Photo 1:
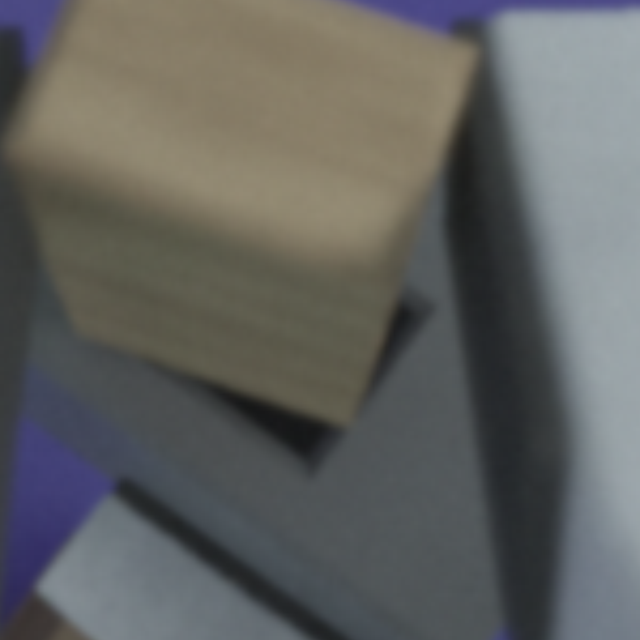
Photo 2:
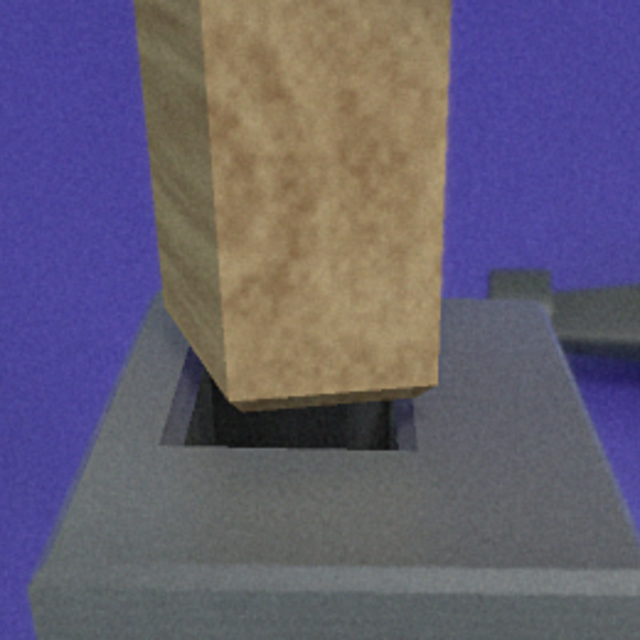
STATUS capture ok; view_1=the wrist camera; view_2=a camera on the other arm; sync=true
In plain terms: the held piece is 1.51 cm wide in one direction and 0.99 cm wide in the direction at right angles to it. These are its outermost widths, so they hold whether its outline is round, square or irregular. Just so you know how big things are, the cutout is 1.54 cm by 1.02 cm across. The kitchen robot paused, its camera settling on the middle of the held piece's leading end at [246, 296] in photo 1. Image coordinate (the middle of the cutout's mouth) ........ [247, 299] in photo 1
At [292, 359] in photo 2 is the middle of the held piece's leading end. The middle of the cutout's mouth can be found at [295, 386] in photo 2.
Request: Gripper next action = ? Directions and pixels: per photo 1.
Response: Twist the held piece 17° clockwise, as seen from its tail end. Then slide it straight in.
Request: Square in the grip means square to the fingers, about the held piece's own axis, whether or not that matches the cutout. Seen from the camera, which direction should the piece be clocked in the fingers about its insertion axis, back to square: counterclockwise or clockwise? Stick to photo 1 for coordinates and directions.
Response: counterclockwise
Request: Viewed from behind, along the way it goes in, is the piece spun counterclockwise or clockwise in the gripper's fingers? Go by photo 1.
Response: clockwise
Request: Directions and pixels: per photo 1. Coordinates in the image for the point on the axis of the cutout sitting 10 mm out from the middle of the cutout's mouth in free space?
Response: [246, 260]
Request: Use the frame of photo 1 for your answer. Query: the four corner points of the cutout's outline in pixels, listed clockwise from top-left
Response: [191, 144], [417, 308], [305, 460], [74, 291]
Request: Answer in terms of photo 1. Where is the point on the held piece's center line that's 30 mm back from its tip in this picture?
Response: [243, 149]
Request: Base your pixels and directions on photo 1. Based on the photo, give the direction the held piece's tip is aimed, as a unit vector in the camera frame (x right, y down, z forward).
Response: [-0.10, 0.27, 0.96]
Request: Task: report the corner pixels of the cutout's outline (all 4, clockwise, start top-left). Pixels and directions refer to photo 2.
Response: [207, 337], [391, 342], [400, 444], [178, 439]
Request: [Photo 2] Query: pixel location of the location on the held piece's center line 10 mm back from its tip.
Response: [284, 127]
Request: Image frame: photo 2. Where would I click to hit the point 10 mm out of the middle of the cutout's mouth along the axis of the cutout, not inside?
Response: [286, 160]
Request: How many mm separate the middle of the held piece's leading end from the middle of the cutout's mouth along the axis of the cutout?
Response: 1.3 mm
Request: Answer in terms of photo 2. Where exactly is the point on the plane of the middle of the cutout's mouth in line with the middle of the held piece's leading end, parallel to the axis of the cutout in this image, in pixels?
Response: [293, 386]
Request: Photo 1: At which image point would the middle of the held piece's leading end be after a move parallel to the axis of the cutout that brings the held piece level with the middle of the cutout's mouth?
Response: [246, 301]
